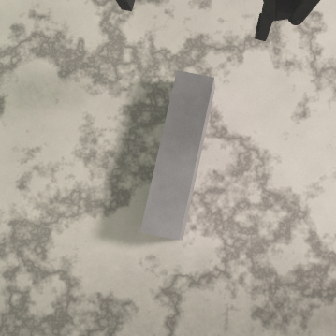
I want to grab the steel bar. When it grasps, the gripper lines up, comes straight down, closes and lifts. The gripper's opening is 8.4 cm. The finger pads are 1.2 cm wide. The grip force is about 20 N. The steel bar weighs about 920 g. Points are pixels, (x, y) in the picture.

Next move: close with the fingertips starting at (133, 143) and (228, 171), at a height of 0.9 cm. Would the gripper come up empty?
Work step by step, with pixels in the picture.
Way in: clear.
The fingers overlap it by 1.9 cm from their tips.
Width at the pads: 3.2 cm
Once gripped, the pads press on it about 5° from head-on.
Weight: about 920 g
Center of mass: (179, 155), 0.1 cm horizontally from the middle of where it's gripped
The pads can hold that.
Answer: No.
